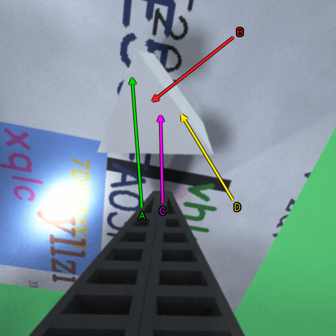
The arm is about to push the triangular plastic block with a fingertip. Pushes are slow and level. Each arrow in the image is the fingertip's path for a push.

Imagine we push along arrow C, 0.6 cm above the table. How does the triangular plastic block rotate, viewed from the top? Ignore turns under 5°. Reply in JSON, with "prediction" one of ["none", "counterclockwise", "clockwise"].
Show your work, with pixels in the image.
The push goes from [162, 201] to [160, 116].
In the image, it goes mostly up.
The center of mass is at [156, 110]. Projected to the push's height, it's at [160, 103].
The push's line passes through the center of mass.
Pushing up, through the center of mass, slides it with almost no turn.
Answer: {"prediction": "none"}
